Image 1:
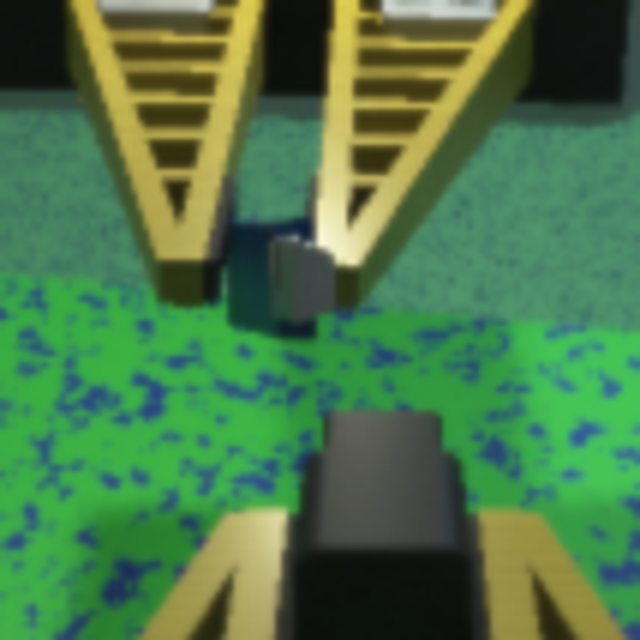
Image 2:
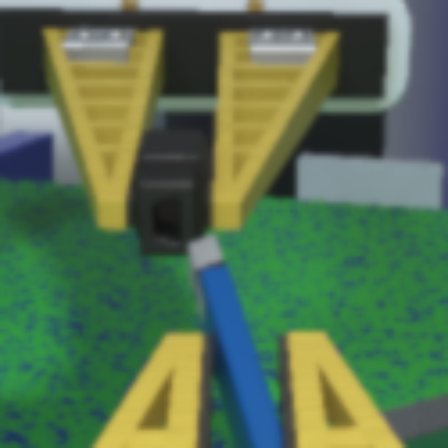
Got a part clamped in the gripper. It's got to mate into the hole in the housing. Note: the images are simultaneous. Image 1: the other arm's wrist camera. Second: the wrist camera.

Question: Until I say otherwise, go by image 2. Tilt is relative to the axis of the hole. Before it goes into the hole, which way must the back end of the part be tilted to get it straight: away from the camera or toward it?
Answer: The back end must be tilted 21° toward the camera.

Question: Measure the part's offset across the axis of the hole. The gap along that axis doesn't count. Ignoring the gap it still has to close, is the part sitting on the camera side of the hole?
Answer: Yes

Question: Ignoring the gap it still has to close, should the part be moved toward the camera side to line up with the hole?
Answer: No

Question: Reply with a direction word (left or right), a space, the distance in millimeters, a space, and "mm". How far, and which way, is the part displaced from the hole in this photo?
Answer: right 6.0 mm

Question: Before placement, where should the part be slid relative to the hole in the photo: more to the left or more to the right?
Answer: It should be slid more to the left.

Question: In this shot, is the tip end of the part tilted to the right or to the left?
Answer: It's tilted to the left.

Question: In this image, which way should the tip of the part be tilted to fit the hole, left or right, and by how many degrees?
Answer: Right, 17 degrees

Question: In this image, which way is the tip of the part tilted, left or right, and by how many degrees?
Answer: Left, 17 degrees
